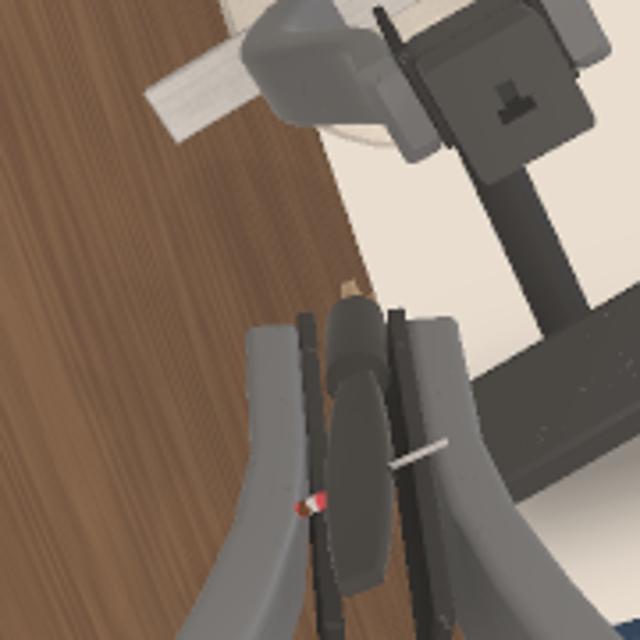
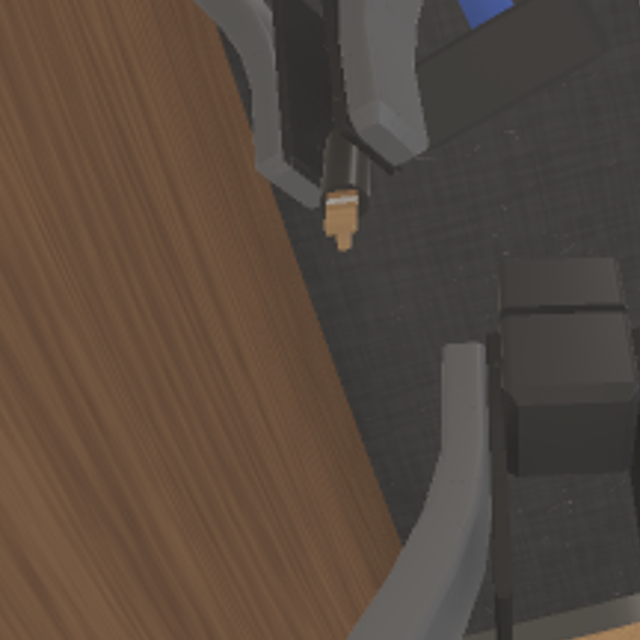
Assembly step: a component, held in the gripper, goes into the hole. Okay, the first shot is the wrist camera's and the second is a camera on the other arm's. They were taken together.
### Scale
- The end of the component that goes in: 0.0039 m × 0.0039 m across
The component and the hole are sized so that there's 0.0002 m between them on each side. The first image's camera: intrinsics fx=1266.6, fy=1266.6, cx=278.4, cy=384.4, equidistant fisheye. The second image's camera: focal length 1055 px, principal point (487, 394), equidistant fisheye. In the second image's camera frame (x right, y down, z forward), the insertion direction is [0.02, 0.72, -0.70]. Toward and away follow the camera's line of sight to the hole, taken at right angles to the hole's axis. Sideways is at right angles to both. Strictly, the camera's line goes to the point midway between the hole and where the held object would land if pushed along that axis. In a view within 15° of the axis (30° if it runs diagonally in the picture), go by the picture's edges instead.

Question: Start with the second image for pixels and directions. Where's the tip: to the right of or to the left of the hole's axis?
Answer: left

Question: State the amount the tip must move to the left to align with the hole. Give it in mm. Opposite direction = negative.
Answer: -27.9

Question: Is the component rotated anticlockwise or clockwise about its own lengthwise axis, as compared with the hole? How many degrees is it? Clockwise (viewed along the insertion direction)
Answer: clockwise, 2.7°

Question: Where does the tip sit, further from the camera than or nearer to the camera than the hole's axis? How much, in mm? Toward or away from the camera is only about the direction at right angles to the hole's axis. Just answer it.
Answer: nearer, 9.4 mm

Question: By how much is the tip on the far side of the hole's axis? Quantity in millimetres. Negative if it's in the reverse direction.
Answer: -9.4

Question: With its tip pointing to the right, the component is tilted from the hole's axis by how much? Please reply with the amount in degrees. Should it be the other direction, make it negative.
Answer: 2.5

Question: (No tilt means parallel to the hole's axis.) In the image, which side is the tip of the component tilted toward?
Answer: Right
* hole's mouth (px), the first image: (511, 100)
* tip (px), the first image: (354, 295)
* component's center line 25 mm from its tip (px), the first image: (357, 388)
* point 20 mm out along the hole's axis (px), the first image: (546, 144)
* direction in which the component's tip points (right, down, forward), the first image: [0.04, -0.44, 0.90]
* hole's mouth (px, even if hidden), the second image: (557, 304)
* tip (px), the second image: (342, 238)
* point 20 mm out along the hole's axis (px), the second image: (547, 215)
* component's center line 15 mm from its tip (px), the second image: (346, 174)
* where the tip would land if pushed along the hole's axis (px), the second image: (340, 248)
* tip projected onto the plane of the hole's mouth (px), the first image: (353, 288)

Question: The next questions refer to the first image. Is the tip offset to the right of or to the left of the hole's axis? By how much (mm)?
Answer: left, 25.4 mm

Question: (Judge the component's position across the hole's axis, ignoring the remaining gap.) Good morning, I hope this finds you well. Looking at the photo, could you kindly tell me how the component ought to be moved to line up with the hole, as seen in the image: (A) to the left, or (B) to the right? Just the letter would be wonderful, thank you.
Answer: B
